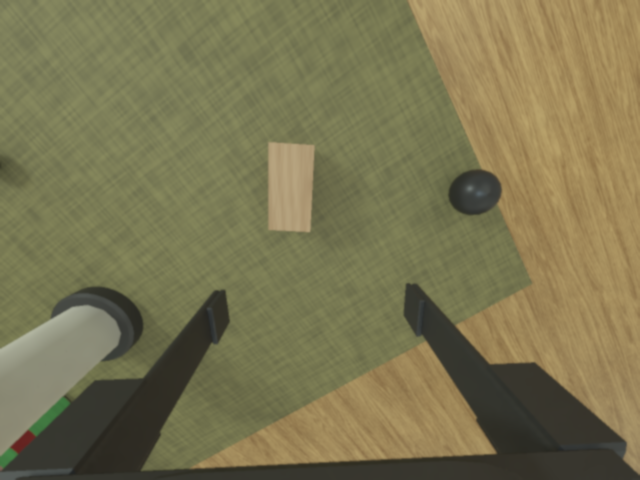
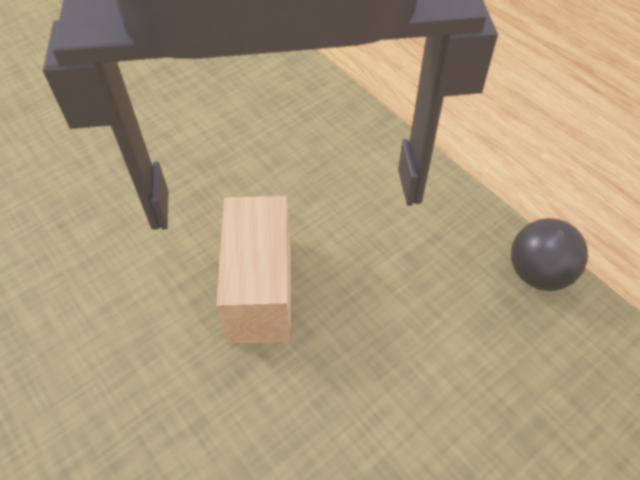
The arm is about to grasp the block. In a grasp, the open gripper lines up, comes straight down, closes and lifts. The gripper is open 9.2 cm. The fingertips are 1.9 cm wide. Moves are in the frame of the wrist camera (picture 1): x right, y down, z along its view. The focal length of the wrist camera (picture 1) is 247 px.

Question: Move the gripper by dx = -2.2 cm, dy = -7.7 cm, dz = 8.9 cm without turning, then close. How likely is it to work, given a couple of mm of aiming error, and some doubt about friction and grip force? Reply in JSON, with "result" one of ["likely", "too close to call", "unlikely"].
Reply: {"result": "likely"}
